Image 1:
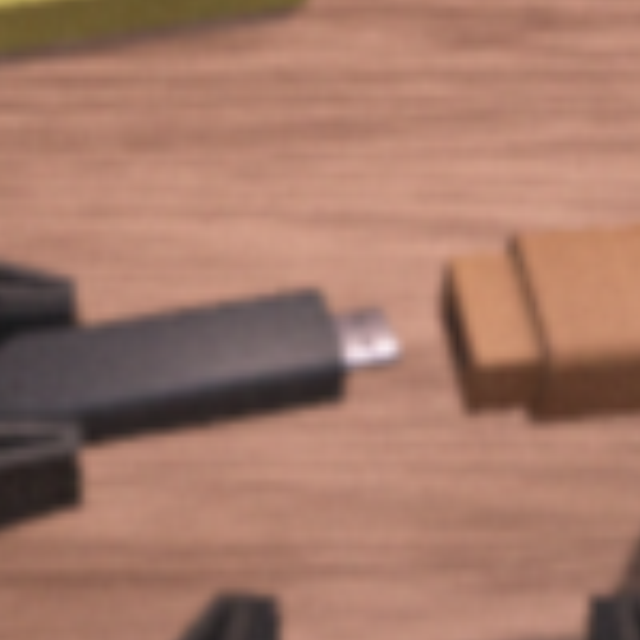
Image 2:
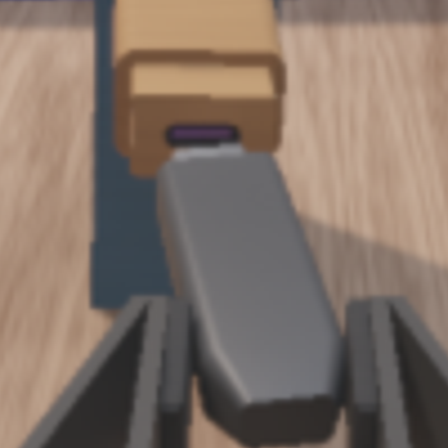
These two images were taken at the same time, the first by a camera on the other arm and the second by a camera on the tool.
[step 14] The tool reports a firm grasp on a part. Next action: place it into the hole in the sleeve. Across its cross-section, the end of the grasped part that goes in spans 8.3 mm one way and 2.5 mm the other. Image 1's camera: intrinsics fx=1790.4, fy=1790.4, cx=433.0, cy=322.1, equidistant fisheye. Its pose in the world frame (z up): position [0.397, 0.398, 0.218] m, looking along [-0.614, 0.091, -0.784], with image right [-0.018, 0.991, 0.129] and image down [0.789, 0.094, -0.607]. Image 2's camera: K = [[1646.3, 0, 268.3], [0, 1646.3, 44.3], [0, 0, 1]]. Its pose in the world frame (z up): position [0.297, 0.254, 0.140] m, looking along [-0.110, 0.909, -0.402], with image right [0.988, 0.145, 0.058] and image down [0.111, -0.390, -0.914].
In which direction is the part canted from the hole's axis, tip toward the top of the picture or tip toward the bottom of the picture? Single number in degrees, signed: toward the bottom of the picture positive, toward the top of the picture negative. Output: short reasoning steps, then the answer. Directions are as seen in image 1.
Tip at (390, 334)
30 mm back along its center line: (133, 377)
If it were straight, that would be at (130, 357)
The difference has a component of 20.3 px toward the bottom of the picture
At about 8.94 px/mm, that's 20.3 / 8.94 = 2.3 mm
Its tail end leans asin(2.3 / 30) = 4° that way, so its tip points toward the top of the picture
=> -4
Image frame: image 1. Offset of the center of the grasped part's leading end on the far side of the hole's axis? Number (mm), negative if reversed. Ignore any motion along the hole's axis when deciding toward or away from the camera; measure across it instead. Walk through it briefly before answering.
Image 1: tip at (390, 334), hole at (456, 335)
Image 2: tip at (208, 156), hole at (202, 136)
Let g be the gap along the axis, d the offset away from image 1's camera, and s the offset downward in image 1
s ≈ -0.8 mm
In image 1 it looks 7.6 mm out along the axis: 0.97 g + 0.24 d = 7.6
In image 2 it looks 0.4 mm across the axis (right is positive): -0.68 d + 0.73 s = 0.4
Solving: g = 8.2 mm, d = -1.4 mm
=> -1.4
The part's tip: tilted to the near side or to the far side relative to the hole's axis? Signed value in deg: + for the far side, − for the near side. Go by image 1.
3
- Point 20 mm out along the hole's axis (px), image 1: (287, 351)
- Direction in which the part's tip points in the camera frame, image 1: [0.95, -0.16, 0.28]
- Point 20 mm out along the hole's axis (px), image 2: (210, 224)
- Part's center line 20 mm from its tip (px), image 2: (236, 251)
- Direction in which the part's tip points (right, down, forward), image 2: [-0.17, -0.41, 0.90]
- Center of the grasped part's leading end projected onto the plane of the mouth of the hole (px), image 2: (205, 123)
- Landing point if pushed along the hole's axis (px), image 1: (459, 328)
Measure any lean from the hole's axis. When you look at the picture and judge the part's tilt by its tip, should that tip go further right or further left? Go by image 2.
The tip should go further right.
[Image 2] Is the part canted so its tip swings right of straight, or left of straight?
Left
